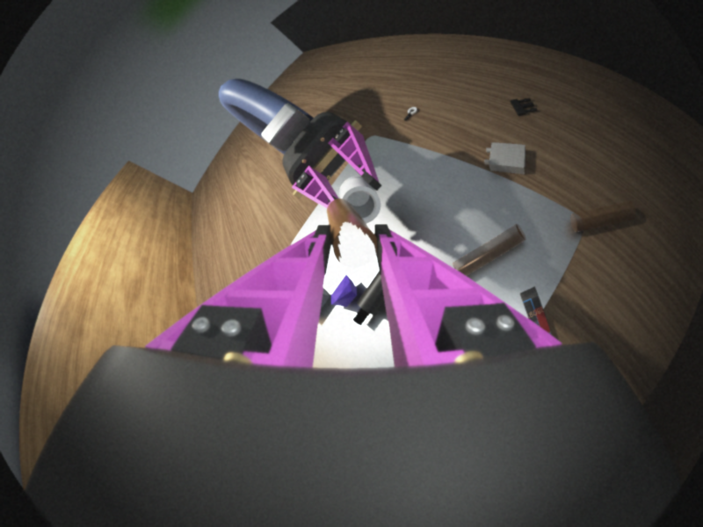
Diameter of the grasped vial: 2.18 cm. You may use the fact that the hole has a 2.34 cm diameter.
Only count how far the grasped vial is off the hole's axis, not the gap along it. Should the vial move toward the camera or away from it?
toward
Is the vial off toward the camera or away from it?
away
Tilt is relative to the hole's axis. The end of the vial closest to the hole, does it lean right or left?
It leans left.
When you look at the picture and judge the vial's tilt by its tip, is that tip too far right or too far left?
The tip is too far left.
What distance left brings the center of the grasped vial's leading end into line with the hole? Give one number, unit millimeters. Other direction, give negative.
-18
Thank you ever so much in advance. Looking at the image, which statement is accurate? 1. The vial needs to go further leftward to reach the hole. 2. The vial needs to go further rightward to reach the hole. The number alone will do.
2
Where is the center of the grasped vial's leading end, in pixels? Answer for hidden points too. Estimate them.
(339,211)
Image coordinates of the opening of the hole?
(360,205)
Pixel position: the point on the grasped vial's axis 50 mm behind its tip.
(346,225)
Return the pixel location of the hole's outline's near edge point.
(359,192)
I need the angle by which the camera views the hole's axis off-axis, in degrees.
16 degrees
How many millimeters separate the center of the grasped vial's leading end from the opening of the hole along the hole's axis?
Hard to tell from this far: probably 0 to 17 mm. A closer look would help.
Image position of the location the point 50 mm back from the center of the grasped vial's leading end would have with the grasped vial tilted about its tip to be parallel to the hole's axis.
(338,233)
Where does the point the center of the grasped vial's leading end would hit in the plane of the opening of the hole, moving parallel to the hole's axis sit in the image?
(339,210)
